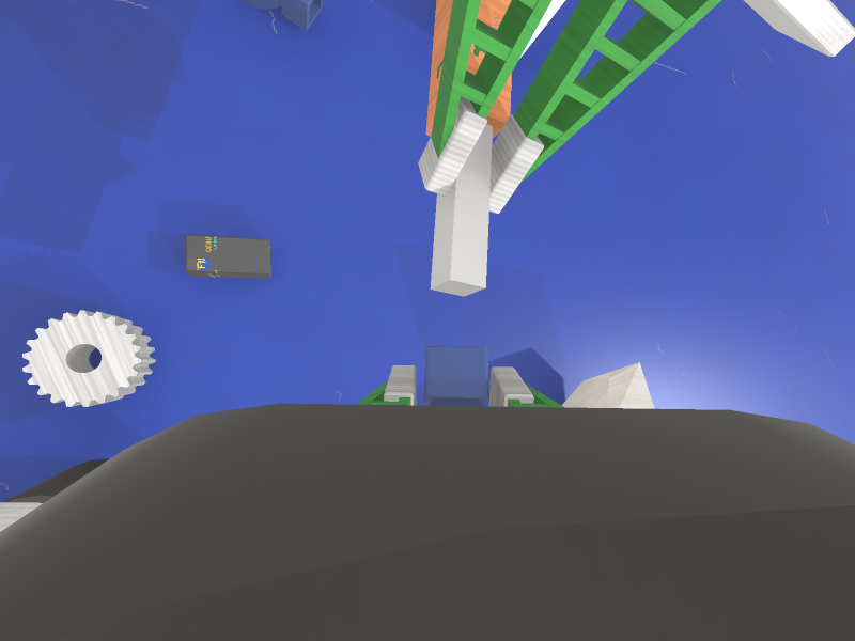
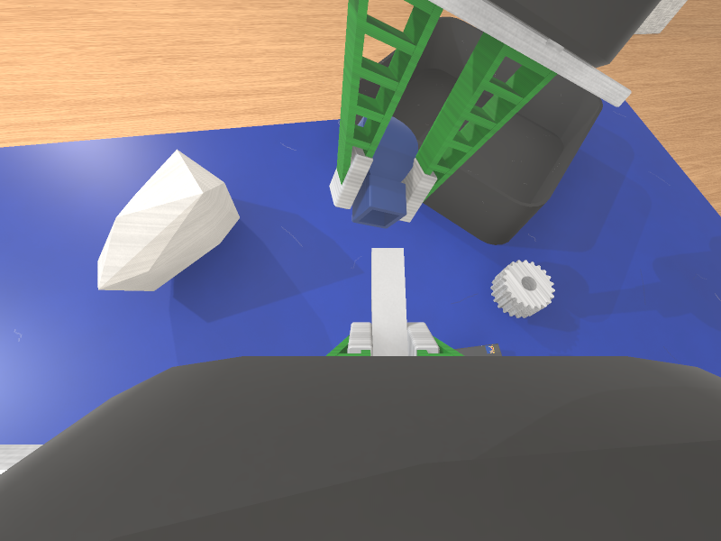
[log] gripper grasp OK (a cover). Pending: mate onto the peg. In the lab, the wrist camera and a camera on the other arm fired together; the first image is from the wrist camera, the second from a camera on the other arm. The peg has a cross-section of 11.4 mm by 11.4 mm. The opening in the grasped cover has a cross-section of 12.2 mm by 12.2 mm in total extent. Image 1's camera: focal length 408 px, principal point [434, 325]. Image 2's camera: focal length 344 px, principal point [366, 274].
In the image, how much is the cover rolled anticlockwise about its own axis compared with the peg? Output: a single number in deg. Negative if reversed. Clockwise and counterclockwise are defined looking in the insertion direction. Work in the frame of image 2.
27
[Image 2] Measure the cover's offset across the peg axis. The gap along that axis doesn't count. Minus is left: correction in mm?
2.8 mm
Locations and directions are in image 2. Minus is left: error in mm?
-2.8 mm
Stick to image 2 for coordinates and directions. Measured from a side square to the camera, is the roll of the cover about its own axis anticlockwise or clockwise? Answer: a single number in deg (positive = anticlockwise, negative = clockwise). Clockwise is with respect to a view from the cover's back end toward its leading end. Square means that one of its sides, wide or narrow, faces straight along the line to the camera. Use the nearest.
29
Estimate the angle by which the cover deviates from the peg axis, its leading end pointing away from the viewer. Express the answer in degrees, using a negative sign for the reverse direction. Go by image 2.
6
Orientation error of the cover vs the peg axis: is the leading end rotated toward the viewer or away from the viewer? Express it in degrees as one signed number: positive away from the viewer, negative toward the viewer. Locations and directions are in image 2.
6
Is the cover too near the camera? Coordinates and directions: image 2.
No
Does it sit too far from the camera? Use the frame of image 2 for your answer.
Yes.
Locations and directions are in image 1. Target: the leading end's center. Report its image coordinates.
[454, 353]
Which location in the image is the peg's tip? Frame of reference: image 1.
[457, 288]
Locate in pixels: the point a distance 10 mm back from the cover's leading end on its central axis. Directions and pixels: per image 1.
[454, 388]
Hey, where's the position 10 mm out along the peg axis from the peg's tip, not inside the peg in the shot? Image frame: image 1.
[455, 323]
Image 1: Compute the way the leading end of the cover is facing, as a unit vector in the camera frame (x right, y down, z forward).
[0.01, -0.96, 0.29]
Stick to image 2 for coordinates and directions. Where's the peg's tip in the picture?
[386, 254]
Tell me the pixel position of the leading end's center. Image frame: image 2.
[378, 218]
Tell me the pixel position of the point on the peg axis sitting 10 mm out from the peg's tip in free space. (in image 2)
[386, 230]
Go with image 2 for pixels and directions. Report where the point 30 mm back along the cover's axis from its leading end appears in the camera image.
[377, 153]
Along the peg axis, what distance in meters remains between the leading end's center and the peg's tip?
0.0177 m
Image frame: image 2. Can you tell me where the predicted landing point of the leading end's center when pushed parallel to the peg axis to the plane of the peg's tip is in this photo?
[379, 258]
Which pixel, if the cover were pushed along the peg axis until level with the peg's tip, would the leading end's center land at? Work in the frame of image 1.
[457, 293]
